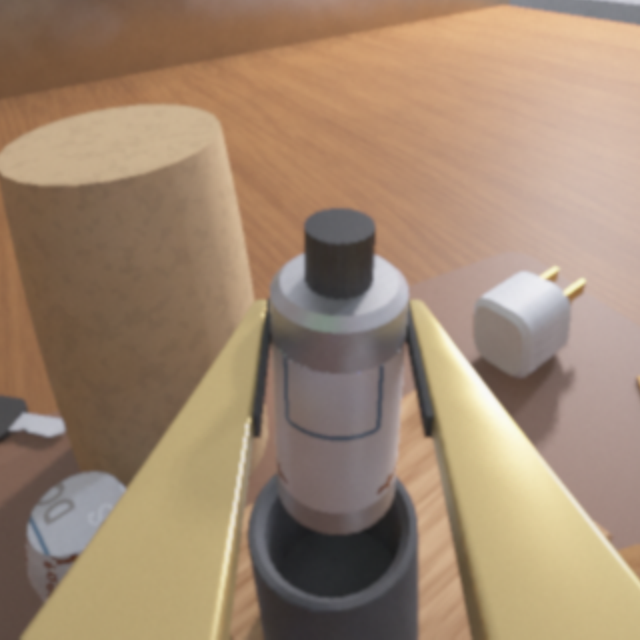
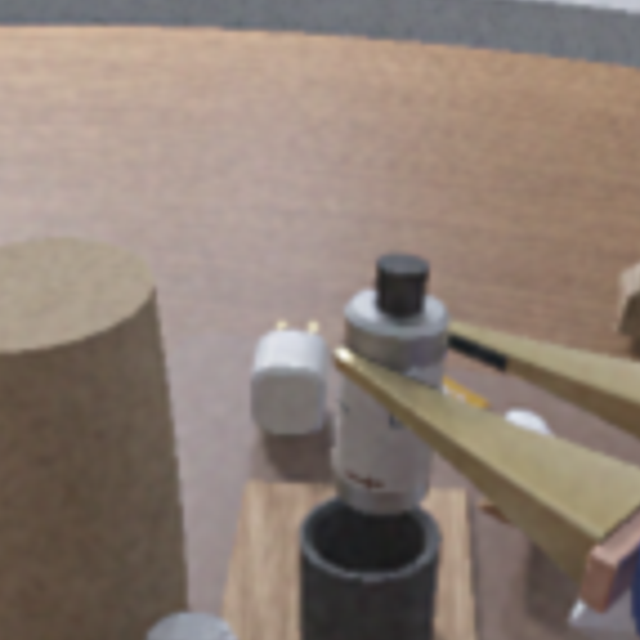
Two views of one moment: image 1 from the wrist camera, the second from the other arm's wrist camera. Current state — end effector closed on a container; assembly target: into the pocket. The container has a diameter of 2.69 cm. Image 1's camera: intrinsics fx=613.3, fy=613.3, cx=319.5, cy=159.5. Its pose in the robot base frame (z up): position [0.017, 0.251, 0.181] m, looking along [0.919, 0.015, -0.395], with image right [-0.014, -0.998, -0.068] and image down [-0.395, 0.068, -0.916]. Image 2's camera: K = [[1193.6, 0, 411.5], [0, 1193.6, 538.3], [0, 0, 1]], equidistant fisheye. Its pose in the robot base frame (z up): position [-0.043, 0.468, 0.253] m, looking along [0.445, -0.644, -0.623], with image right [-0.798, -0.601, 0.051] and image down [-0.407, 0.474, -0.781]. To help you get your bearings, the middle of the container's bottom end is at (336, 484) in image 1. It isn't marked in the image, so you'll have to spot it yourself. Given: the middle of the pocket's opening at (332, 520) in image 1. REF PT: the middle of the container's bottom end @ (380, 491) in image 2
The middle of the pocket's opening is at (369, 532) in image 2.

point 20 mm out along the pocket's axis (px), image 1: (326, 461)
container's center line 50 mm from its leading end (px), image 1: (338, 305)
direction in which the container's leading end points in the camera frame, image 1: [0.00, 0.92, 0.40]
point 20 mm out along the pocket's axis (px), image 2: (372, 475)
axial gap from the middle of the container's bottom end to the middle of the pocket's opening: 14.6 mm
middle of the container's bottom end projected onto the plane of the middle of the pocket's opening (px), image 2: (378, 532)
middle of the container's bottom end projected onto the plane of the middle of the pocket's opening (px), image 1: (339, 527)

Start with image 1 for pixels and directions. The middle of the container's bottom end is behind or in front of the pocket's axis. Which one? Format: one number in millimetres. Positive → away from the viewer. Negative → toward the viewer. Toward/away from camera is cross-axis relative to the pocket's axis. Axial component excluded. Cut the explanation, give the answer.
-1.8

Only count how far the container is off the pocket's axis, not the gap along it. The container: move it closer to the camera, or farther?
Farther

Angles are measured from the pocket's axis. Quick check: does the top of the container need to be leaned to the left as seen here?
Yes.
